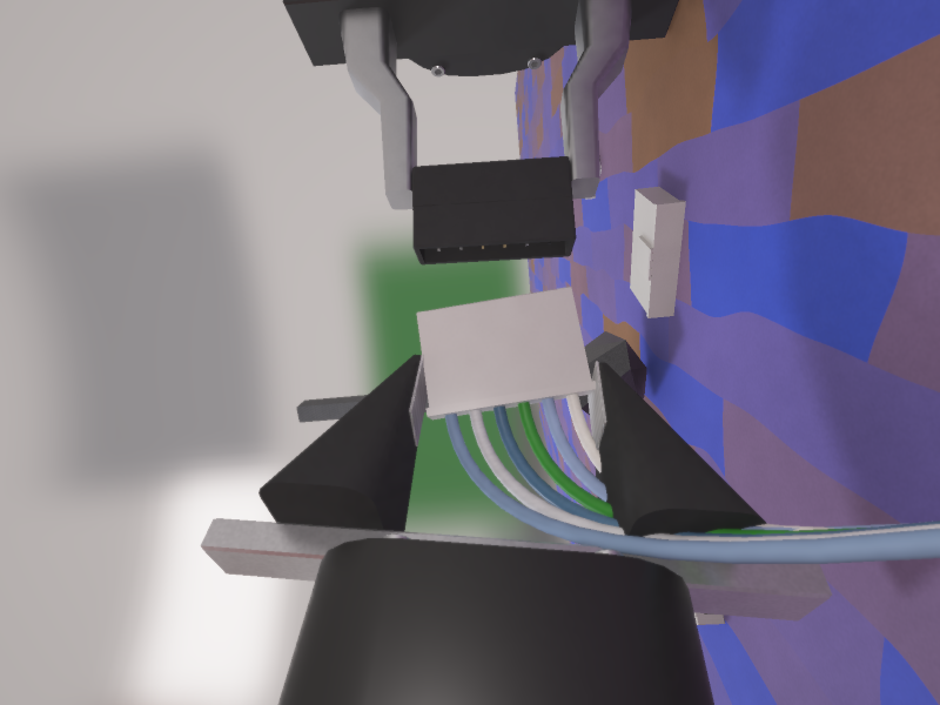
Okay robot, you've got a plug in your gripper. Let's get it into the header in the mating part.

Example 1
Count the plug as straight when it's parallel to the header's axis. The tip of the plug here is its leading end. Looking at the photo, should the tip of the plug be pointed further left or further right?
It should be pointed further right.
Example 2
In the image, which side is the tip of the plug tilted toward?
Left
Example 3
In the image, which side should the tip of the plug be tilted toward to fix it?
Right
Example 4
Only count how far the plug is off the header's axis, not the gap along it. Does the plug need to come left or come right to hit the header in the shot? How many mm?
Right, 0.7 mm
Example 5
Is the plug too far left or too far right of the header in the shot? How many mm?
Left, 0.7 mm
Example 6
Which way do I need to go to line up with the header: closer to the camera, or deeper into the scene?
Deeper into the scene.
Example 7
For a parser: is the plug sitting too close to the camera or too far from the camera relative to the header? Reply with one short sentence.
It is too close to the camera.
